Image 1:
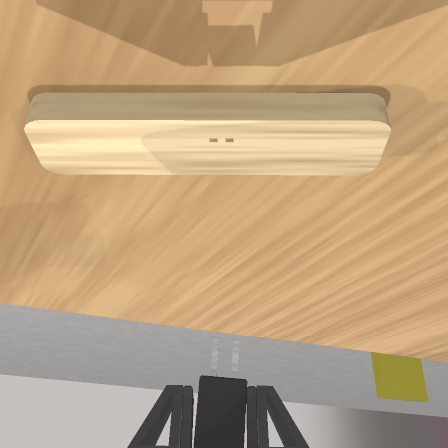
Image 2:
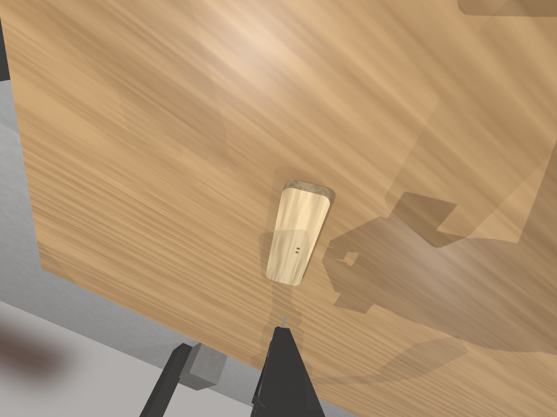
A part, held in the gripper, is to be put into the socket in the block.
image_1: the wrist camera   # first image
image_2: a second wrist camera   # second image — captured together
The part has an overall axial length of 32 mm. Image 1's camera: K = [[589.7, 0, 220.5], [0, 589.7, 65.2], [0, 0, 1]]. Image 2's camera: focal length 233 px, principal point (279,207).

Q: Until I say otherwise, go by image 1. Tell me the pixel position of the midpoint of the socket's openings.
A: (221,141)
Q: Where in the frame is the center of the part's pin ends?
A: (226,338)
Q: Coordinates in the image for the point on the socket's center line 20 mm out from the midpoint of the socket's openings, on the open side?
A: (220,227)
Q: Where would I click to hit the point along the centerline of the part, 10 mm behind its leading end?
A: (221,403)
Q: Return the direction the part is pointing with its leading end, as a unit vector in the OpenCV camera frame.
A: [0.08, -0.85, 0.52]
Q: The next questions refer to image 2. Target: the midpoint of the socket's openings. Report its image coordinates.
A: (297,250)
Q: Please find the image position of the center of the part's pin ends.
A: (284,319)
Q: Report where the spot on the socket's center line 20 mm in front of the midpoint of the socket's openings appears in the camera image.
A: (292,279)
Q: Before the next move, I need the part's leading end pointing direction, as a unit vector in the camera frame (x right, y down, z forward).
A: [0.31, -0.52, 0.80]
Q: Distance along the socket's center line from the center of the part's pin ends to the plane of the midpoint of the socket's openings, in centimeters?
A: 4.1 cm
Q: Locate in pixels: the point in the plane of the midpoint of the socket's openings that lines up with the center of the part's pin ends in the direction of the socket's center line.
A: (297,252)
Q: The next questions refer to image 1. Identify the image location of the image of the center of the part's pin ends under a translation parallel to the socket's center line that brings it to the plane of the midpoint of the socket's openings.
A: (227,140)
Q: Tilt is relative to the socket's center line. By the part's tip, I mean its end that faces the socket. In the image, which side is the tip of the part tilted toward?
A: Right
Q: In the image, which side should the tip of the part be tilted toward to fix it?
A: Left
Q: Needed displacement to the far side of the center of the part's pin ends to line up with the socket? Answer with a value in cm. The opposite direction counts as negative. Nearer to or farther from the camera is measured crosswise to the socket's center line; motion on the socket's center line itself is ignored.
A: 0.0
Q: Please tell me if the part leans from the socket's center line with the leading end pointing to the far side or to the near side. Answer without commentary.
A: Near side
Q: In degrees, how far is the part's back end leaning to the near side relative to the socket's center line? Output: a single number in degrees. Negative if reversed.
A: -7
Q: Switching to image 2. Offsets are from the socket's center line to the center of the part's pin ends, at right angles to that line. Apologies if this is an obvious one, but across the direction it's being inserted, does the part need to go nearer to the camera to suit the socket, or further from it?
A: nearer
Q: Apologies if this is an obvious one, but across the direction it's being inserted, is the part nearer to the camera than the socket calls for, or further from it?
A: further
